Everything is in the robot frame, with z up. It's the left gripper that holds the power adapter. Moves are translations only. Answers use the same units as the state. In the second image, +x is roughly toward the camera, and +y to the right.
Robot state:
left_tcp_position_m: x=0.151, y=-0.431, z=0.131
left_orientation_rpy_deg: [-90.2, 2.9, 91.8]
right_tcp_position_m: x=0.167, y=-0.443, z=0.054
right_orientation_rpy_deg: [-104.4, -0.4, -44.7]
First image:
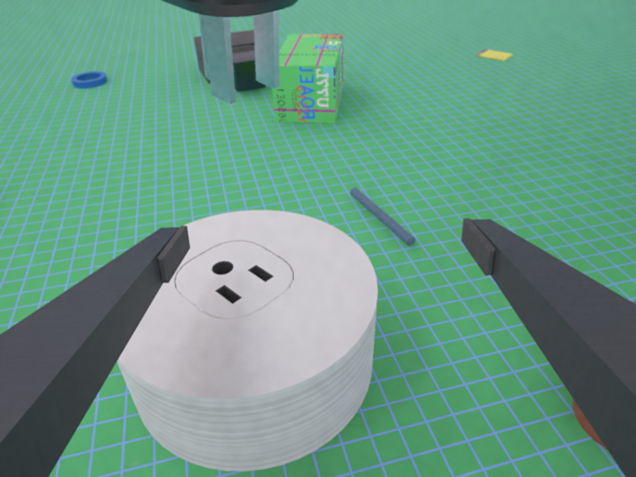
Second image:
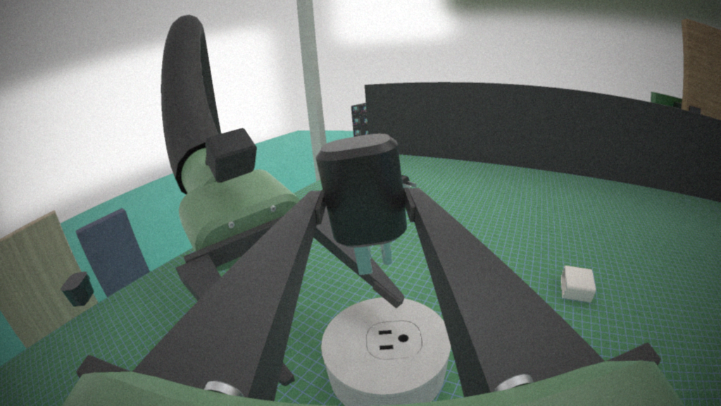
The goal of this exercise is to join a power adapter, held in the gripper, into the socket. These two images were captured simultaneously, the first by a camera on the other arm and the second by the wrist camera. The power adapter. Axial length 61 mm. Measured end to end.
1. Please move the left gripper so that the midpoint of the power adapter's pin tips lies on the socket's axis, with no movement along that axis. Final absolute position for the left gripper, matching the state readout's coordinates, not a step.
x=0.148, y=-0.423, z=0.131
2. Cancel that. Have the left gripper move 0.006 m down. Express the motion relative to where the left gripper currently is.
x=0.000, y=0.000, z=-0.006
